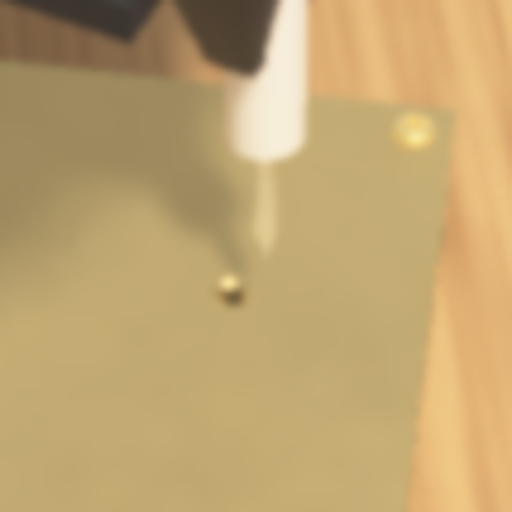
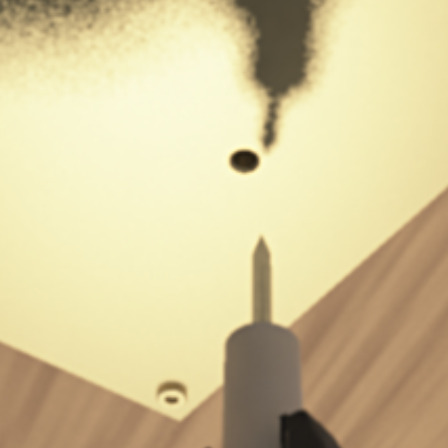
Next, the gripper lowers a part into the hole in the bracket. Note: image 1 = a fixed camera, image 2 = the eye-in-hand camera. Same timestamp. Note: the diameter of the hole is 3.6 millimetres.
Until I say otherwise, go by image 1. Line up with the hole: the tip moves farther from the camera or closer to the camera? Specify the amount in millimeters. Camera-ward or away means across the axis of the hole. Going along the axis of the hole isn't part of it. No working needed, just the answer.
3 mm farther
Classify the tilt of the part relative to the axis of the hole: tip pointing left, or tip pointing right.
right
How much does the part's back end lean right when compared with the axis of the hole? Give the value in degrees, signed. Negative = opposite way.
-2
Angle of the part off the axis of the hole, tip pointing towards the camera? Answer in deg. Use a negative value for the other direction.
1
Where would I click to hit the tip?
(265, 255)
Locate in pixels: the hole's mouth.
(231, 293)
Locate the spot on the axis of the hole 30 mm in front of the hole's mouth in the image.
(236, 130)
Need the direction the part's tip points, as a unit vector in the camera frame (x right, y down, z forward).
[0.03, 0.65, 0.76]
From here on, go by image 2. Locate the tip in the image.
(261, 235)
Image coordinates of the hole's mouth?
(244, 161)
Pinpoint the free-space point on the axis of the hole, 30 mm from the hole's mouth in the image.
(247, 314)
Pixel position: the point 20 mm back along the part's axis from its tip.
(262, 338)
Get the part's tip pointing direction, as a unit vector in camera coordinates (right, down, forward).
[-0.07, -0.75, 0.66]
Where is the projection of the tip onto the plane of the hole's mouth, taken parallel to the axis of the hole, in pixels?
(259, 186)
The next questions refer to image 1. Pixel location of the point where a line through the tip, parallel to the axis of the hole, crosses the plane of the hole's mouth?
(263, 310)
